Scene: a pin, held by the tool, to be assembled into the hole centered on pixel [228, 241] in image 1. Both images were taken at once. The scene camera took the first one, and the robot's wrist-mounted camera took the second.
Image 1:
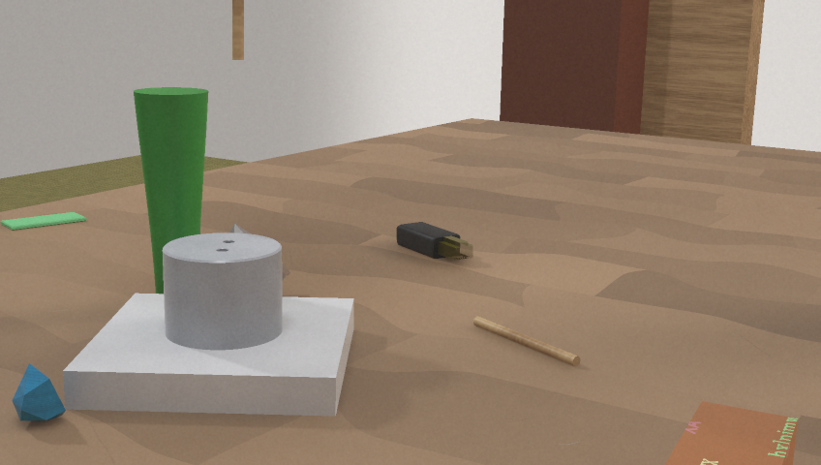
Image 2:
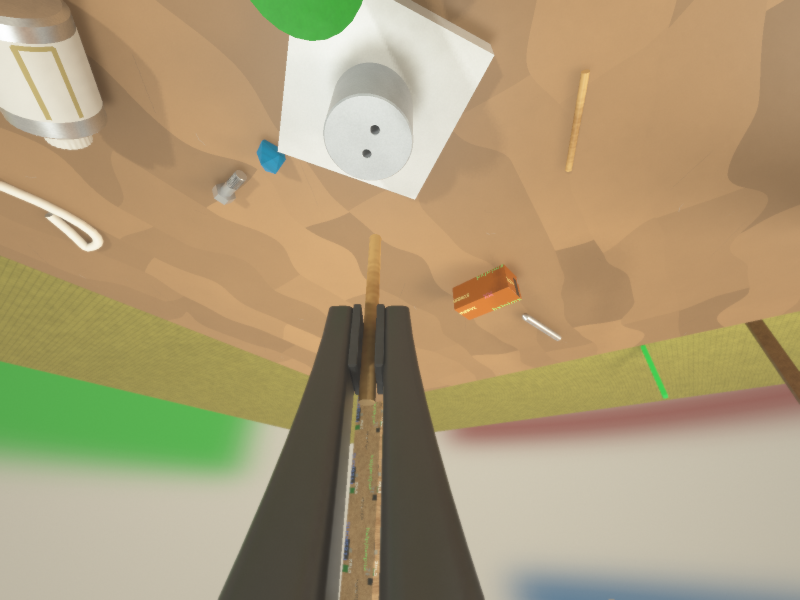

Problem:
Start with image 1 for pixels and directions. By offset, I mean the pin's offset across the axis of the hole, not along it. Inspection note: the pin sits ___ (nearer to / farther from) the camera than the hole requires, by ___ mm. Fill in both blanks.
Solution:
Nearer to, 1.8 mm
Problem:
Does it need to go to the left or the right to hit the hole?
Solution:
left
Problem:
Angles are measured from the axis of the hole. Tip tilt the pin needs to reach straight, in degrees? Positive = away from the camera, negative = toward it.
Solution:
+4.3°
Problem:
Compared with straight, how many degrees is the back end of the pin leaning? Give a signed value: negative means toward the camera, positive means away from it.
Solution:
+4.3°
